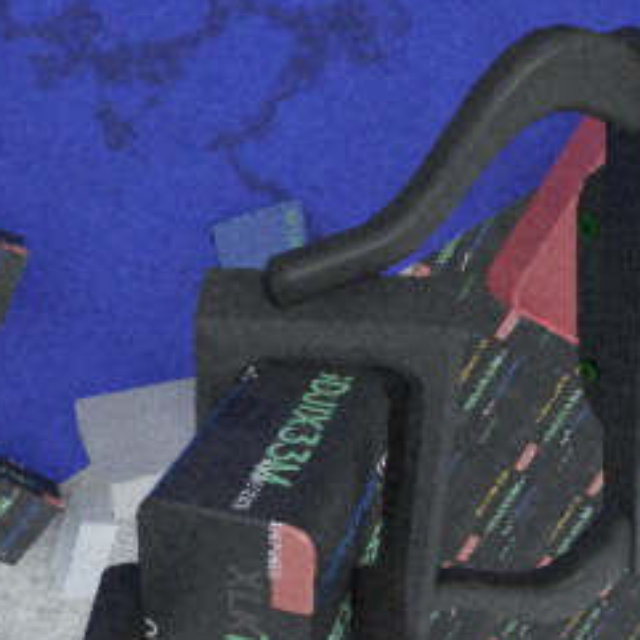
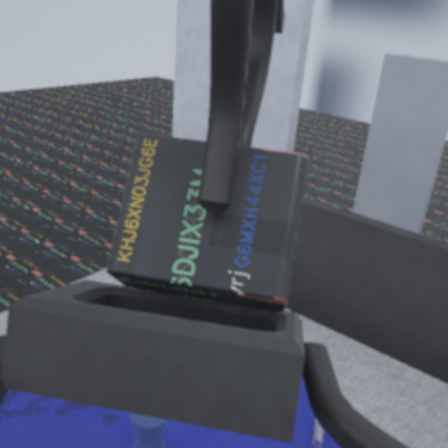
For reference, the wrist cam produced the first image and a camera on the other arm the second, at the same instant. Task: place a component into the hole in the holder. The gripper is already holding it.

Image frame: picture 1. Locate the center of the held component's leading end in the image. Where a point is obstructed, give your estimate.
(313, 498)
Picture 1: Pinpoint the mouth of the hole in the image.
(322, 501)
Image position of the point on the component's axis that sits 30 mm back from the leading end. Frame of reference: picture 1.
(243, 626)
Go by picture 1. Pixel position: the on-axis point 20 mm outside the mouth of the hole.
(323, 585)
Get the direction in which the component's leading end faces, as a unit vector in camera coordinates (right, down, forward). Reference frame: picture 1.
[0.27, -0.44, 0.86]
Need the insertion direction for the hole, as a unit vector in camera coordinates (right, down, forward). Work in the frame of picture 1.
[-0.03, -0.48, 0.88]
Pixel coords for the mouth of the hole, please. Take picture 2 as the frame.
(183, 306)
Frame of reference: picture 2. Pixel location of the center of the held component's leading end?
(198, 293)
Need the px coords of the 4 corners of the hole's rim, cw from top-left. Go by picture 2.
(73, 299), (110, 286), (279, 312), (276, 331)
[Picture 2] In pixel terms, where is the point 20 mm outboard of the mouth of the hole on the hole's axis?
(193, 227)
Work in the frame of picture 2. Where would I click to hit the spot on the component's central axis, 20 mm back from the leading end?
(212, 218)
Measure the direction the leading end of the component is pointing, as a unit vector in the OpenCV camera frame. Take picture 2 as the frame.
[-0.18, 0.96, -0.23]
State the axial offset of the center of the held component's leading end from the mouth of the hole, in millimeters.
3.5 mm
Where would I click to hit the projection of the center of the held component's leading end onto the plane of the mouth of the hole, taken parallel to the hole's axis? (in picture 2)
(196, 307)
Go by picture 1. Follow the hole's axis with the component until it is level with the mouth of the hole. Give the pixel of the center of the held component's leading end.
(313, 485)
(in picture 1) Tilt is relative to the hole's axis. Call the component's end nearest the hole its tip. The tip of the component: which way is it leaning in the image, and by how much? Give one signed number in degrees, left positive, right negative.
-17°
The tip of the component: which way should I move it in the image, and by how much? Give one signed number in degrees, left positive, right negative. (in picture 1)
17°
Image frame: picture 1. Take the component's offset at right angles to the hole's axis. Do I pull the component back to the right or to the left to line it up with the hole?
right
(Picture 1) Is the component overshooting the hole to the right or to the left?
left
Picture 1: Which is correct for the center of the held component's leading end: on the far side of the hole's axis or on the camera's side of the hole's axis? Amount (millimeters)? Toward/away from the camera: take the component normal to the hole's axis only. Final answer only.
camera's side, 3.1 mm
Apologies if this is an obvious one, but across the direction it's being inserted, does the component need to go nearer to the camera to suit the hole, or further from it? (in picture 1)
further
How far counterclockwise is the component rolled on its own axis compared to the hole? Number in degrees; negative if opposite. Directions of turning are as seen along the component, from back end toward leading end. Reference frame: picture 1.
1
